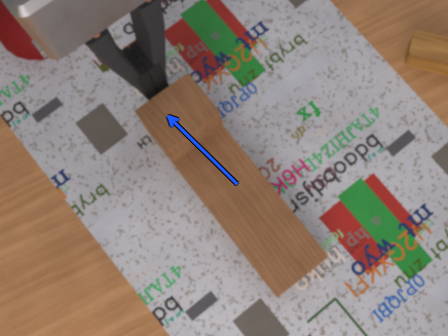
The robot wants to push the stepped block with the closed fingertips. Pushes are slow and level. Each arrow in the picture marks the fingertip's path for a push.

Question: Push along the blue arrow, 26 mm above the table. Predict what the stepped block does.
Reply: It slides along with almost no turn.
